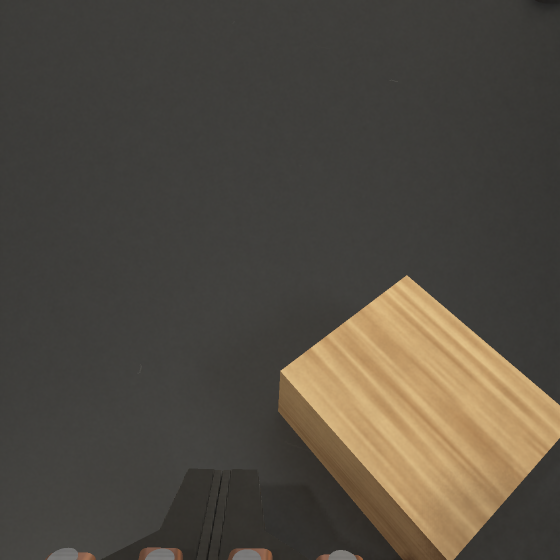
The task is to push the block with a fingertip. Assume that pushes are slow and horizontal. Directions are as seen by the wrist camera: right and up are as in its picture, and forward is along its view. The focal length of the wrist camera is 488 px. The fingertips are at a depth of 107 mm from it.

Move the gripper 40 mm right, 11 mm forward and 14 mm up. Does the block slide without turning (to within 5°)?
Yes.
